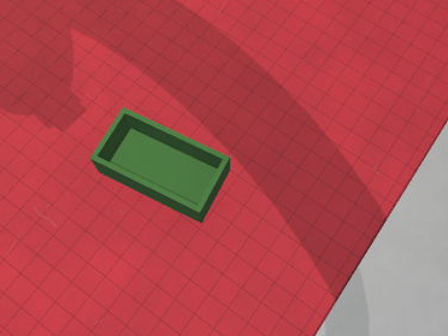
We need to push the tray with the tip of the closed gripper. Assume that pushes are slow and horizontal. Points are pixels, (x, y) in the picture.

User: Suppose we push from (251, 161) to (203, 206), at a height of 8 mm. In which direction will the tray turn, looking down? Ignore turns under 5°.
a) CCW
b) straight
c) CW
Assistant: c
